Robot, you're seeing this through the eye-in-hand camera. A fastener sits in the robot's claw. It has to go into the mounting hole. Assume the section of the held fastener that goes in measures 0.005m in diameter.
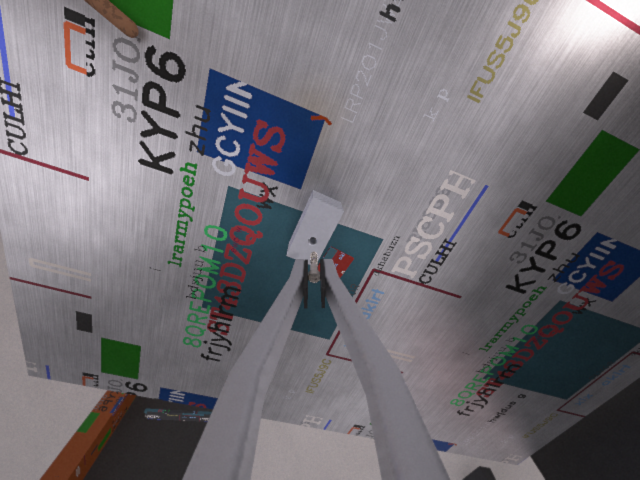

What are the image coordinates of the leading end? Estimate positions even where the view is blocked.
x=313, y=254
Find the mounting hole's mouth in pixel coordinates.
x=312, y=241
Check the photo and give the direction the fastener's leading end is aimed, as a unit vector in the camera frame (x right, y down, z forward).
[-0.03, -0.44, 0.90]
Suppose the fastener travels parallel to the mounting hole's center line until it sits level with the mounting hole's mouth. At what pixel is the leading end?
x=313, y=247
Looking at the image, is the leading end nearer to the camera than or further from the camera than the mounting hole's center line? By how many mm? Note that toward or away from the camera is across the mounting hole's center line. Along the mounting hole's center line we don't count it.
Further, 6 mm
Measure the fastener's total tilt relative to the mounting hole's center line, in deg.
0°
